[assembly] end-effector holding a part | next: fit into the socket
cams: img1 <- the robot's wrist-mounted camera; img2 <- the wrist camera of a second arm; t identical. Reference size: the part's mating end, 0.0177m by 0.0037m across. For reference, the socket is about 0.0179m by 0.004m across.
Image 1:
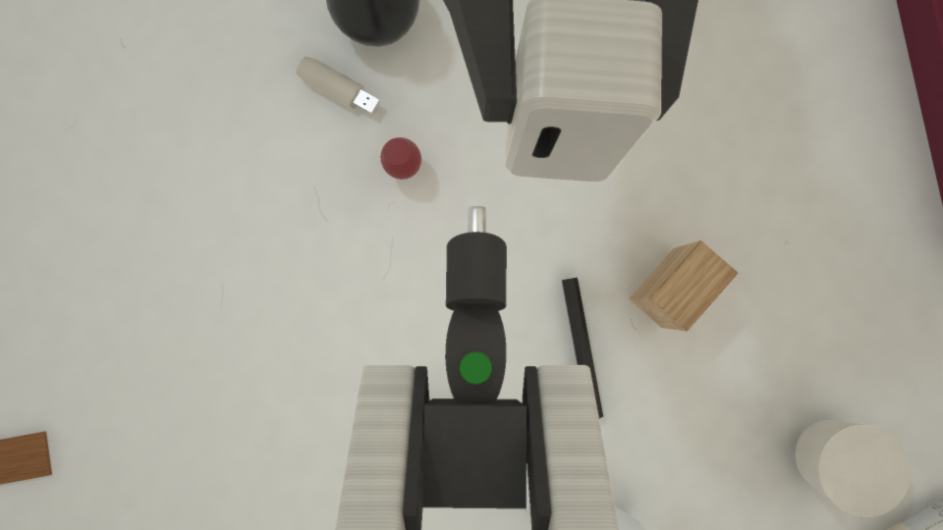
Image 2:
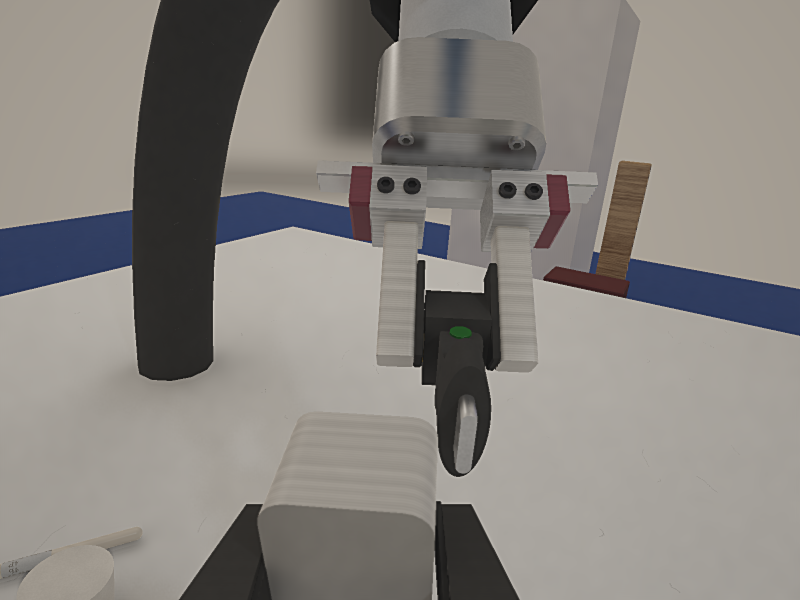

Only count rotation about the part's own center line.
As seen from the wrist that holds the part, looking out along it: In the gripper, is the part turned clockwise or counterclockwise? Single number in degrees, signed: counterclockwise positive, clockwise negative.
0.0
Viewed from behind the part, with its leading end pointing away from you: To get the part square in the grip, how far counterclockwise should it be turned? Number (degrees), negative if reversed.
0.0
